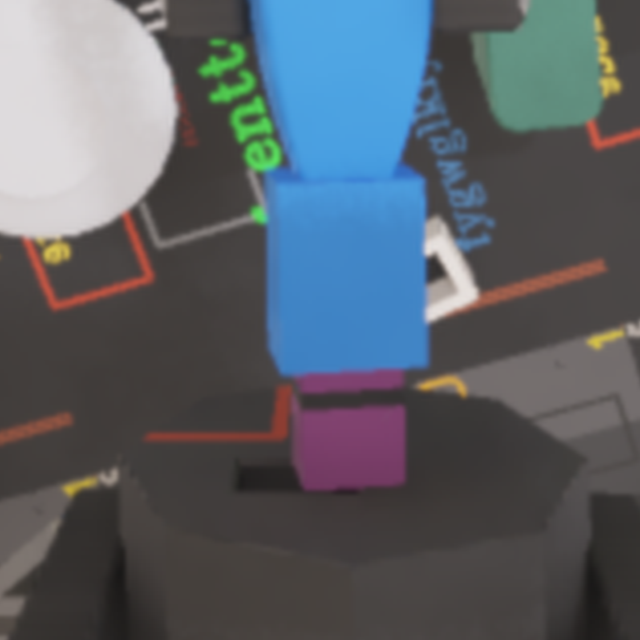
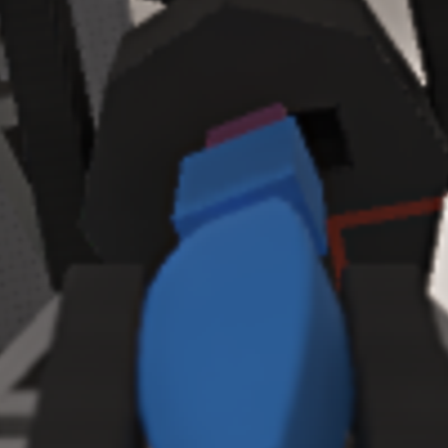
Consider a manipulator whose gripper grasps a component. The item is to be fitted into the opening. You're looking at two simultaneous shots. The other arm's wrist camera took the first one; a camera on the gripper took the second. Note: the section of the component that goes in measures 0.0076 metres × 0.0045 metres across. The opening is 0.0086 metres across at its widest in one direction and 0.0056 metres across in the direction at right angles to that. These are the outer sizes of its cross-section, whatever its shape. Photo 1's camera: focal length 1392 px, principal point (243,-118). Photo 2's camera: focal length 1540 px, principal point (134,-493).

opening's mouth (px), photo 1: (295,474)
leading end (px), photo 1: (348,476)
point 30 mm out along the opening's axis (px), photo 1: (287,78)
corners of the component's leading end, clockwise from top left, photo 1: (293,467), (391,461), (405,484), (303,491)
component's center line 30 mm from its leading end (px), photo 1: (340,71)
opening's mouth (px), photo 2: (299,146)
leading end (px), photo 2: (253,137)
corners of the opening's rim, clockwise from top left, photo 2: (248,124), (337,108), (349,167), (261,183)
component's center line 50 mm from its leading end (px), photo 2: (241,420)
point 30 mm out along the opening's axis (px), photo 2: (304,287)
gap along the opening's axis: 1 mm
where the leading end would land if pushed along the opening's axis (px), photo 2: (253,135)
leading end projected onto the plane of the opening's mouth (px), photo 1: (348,485)
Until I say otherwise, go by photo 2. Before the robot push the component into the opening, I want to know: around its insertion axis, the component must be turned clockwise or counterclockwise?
Clockwise
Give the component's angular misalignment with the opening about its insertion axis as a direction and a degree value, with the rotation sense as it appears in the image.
anticlockwise 11 deg
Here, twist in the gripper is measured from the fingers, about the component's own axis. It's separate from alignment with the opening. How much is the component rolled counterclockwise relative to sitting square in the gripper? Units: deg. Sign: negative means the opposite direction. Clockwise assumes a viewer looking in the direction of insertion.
21
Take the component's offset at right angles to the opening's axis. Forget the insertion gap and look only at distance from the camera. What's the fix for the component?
Move it away from the camera.
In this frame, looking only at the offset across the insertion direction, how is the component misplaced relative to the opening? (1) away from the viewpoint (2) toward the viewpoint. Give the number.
2
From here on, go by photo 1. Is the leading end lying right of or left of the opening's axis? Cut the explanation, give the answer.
right
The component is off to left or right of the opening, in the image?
Right
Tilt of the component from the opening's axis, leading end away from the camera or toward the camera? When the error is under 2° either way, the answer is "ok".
ok
